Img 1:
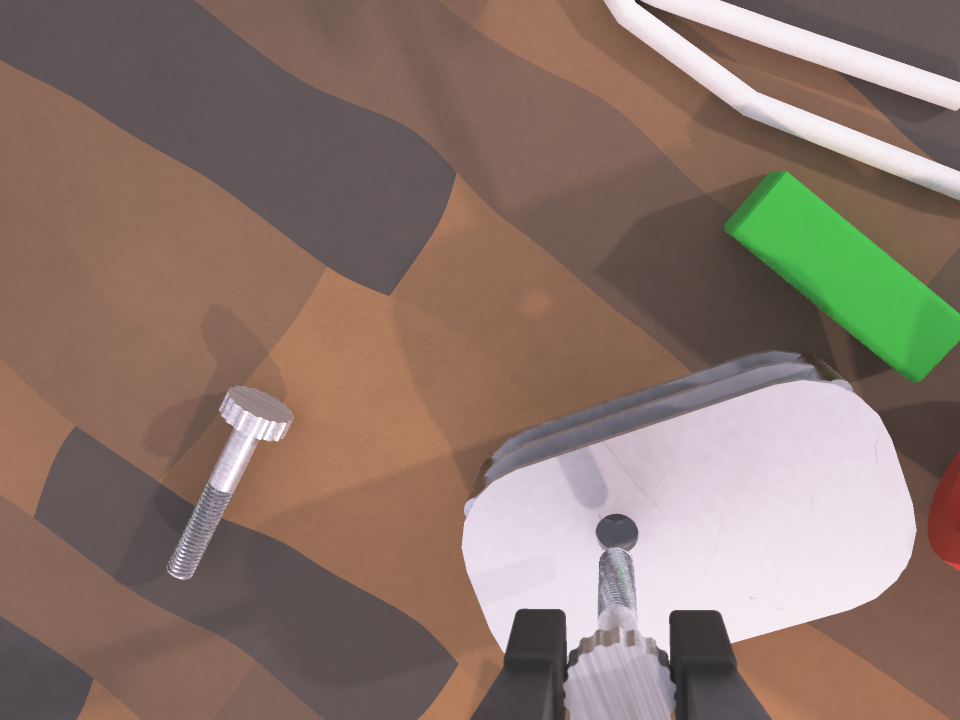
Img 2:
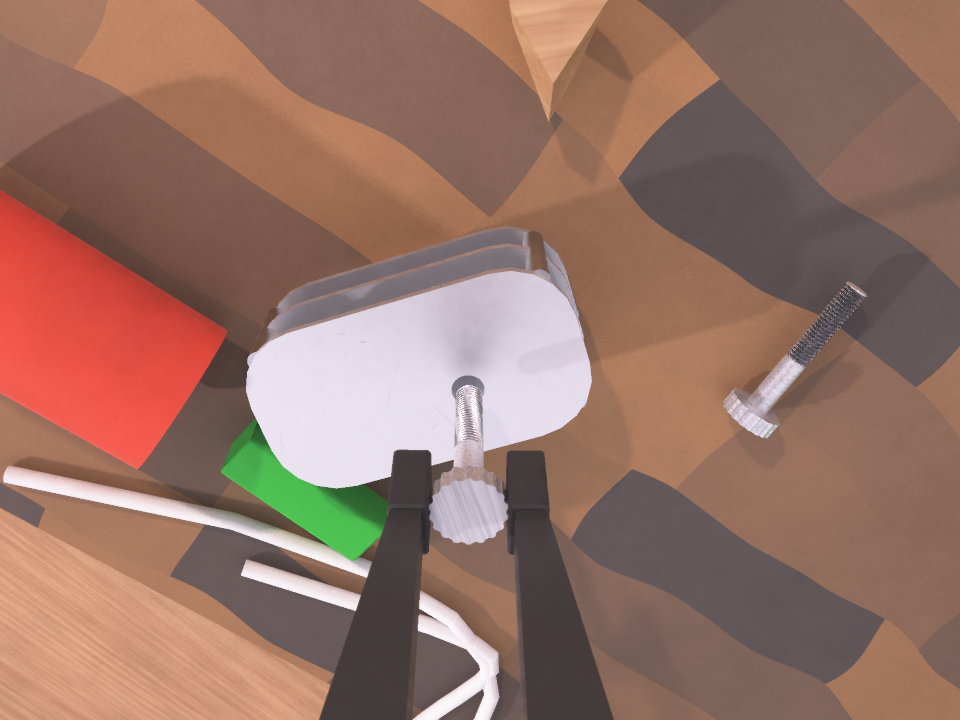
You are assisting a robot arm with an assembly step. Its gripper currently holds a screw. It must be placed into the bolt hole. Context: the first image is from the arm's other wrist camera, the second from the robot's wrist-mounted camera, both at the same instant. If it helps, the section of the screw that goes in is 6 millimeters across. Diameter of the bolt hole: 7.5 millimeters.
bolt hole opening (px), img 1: (616, 534)
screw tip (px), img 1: (616, 563)
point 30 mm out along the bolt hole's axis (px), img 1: (619, 609)
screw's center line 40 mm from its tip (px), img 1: (619, 686)
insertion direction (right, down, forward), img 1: [0.13, -0.19, 0.97]
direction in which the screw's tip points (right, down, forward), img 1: [0.13, -0.19, 0.97]
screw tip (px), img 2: (469, 396)
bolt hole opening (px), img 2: (468, 390)
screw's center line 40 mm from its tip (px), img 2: (468, 504)
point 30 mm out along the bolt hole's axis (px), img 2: (467, 463)
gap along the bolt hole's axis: 7.2 mm
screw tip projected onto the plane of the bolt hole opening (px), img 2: (469, 380)
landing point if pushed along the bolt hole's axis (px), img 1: (615, 546)
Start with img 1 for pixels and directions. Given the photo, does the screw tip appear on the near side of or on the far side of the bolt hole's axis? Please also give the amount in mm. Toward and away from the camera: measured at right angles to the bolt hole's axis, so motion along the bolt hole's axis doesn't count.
far side, 2.4 mm
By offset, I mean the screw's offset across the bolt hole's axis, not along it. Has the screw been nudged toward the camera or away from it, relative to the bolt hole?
Away from it
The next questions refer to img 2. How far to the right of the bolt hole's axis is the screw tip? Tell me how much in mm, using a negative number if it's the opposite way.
0.2
